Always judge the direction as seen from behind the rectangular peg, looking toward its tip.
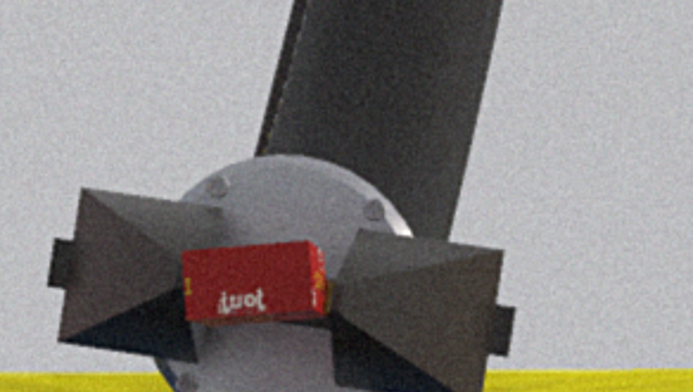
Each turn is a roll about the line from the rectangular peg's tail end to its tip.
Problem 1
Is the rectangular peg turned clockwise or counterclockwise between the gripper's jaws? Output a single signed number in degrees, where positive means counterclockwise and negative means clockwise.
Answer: -13
